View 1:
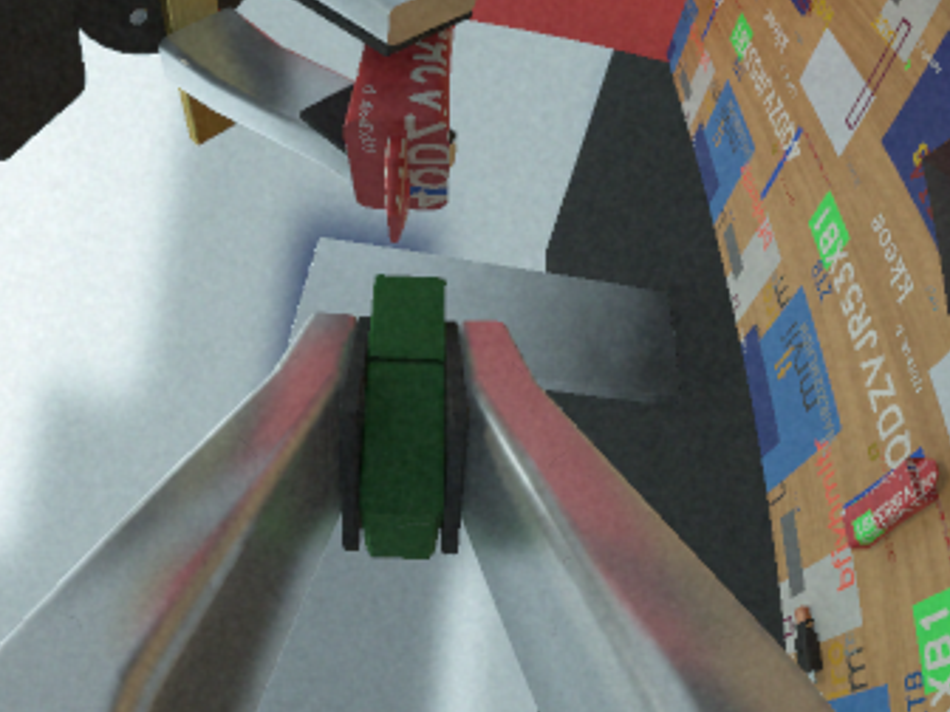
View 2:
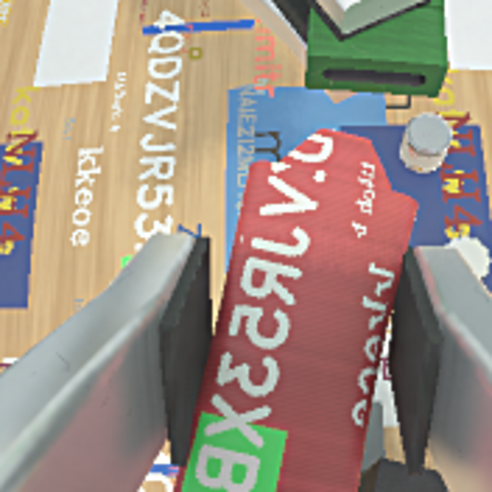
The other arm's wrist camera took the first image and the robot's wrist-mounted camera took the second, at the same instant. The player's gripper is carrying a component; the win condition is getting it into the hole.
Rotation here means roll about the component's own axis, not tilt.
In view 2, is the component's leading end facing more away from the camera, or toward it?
away

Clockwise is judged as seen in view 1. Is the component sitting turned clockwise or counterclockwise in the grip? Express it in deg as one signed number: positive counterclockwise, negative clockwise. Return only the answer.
4

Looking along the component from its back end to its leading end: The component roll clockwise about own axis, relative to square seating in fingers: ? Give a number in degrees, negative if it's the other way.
4
